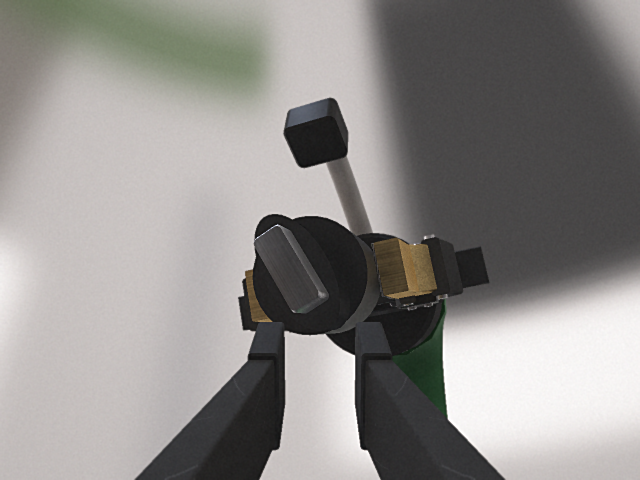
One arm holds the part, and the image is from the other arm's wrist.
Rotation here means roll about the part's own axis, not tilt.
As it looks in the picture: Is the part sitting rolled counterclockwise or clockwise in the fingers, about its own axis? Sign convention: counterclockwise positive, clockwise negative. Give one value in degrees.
21
